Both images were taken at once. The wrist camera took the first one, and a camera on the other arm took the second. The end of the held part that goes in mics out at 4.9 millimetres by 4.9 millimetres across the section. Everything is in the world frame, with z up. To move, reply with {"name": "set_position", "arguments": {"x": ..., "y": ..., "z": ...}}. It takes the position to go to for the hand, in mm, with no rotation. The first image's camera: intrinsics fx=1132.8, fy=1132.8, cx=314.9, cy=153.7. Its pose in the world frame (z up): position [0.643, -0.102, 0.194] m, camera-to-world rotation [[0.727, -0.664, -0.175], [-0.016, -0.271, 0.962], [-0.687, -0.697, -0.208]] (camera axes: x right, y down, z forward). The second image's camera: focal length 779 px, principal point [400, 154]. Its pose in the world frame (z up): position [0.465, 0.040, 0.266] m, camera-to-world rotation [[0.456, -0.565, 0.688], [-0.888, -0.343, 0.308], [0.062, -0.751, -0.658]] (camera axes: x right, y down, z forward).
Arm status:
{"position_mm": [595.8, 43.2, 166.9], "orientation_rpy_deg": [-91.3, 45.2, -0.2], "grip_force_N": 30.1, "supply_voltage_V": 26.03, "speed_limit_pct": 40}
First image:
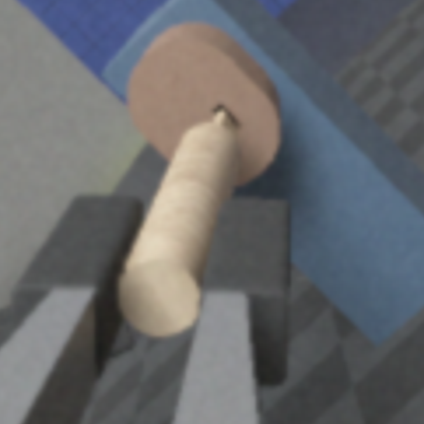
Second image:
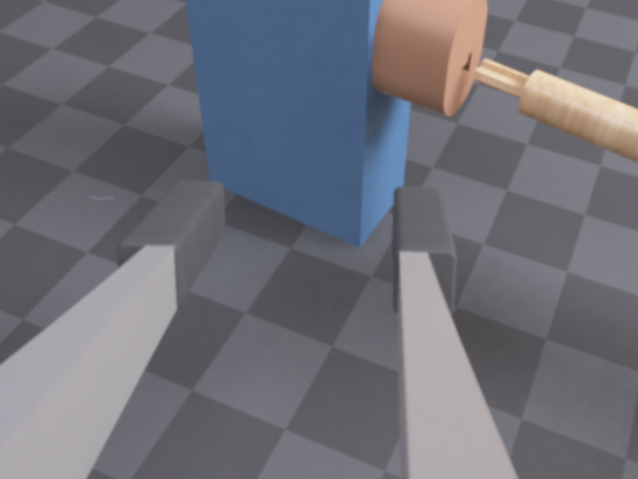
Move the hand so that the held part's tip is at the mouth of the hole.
{"name": "set_position", "arguments": {"x": 595.8, "y": 46.1, "z": 166.9}}

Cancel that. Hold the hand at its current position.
{"name": "set_position", "arguments": {"x": 595.8, "y": 43.2, "z": 166.9}}
